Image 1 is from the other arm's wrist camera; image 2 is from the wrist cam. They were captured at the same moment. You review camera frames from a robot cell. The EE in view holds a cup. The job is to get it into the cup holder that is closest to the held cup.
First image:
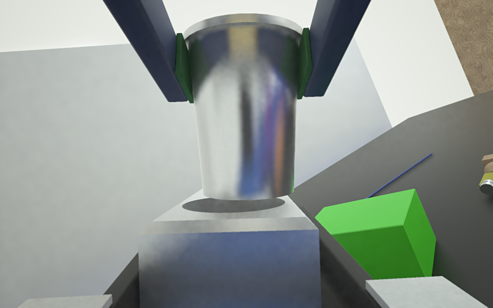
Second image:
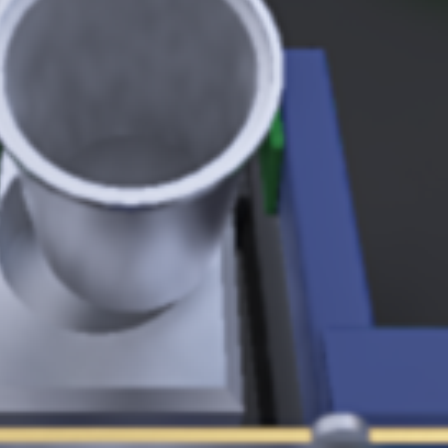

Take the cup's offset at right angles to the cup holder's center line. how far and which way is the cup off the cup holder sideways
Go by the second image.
4.3 mm right

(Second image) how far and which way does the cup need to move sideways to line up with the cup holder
4.3 mm left

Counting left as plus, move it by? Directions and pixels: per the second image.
4.3 mm

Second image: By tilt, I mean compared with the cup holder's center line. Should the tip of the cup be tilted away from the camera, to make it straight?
No

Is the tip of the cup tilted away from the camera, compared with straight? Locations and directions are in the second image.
Yes

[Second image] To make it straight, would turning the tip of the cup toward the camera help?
Yes
